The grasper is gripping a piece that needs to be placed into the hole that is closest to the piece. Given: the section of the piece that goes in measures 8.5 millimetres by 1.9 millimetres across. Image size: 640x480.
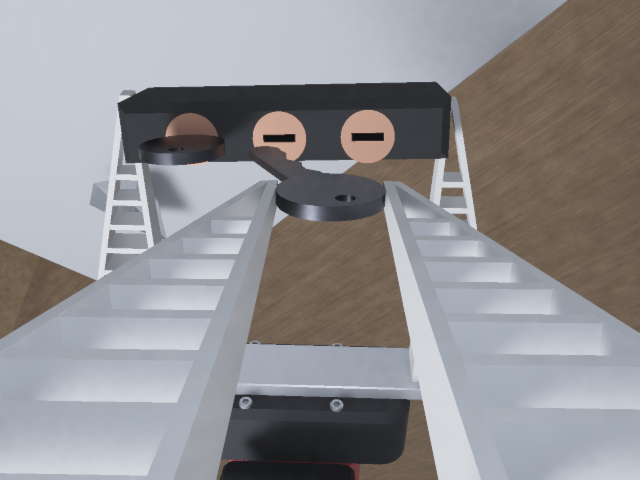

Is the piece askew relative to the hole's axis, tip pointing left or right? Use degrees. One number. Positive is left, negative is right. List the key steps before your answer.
Tip at (261, 149)
50 mm back along its center line: (353, 211)
If it were straight, that would be at (226, 216)
The difference has a component of 124.8 px right
At about 5.51 px/mm, that's 124.8 / 5.51 = 22.6 mm
Its rear end leans asin(22.6 / 50) = 27° that way, so its tip points left
So: 27
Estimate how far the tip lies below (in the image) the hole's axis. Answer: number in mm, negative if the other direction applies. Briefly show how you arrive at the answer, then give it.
Tip at (261, 149), hole at (279, 138)
Gap along the axis ≈ 13.1 mm
Pushed straight in, it lands at (267, 138)
Its miss has a component of 0.3 px down in the image
Scale that way ≈ 3.66 px/mm
Offset = 0.3 / 3.66 = 0.1 mm
So: 0.1
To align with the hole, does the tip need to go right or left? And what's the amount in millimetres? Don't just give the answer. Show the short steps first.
Tip at (261, 149), hole at (279, 138)
Gap along the axis ≈ 13.1 mm
Pushed straight in, it lands at (267, 138)
Its miss has a component of 12.4 px left
Scale that way ≈ 3.68 px/mm
Offset = 12.4 / 3.68 = 3.4 mm
So: 3.4 mm right
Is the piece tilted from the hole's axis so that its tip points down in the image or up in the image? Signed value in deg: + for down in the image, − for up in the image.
-1
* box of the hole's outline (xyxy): [262, 134, 295, 142]
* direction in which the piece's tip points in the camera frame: [-0.42, -0.35, 0.84]
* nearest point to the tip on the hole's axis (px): (274, 149)
